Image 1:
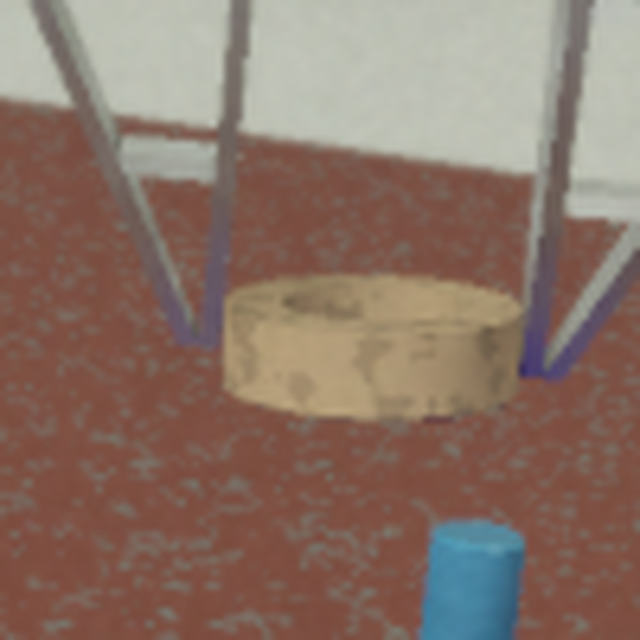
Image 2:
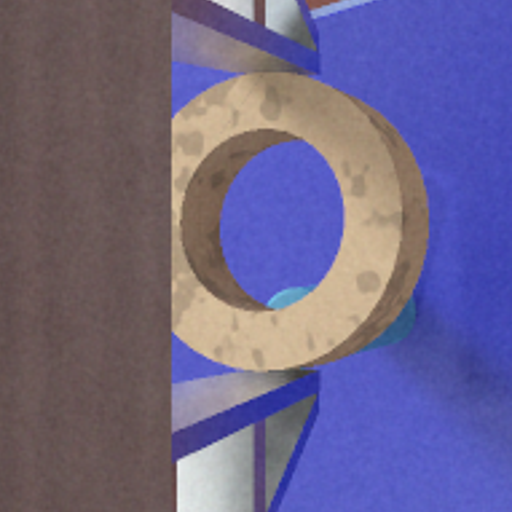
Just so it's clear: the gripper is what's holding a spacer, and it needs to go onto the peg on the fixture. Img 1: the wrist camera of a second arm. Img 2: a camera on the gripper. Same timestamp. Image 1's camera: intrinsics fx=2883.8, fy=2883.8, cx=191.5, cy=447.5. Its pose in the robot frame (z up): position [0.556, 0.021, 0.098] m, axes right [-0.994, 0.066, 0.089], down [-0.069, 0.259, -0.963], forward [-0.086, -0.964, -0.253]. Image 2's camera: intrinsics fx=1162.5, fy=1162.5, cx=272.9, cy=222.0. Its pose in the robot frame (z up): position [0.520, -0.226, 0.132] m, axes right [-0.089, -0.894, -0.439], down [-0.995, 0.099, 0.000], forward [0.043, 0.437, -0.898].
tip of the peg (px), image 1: (479, 532)
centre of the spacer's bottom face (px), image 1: (370, 387)
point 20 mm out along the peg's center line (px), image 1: (511, 268)
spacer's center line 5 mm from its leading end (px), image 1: (372, 321)
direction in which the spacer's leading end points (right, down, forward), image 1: [-0.02, 0.97, 0.25]
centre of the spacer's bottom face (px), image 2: (295, 225)
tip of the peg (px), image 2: (294, 328)
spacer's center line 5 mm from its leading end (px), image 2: (267, 221)
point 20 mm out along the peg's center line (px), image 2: (176, 351)
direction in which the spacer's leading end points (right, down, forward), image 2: [0.43, 0.07, 0.90]
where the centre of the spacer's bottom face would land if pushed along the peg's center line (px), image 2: (340, 225)
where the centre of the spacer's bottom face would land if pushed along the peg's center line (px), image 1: (357, 505)
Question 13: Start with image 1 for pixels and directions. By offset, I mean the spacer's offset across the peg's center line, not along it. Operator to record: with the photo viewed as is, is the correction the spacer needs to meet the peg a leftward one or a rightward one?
Rightward
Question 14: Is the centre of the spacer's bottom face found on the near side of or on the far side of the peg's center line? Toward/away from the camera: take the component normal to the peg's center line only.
far side
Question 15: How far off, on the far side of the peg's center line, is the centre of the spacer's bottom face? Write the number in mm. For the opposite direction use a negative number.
4
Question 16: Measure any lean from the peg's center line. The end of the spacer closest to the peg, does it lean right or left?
It leans right.
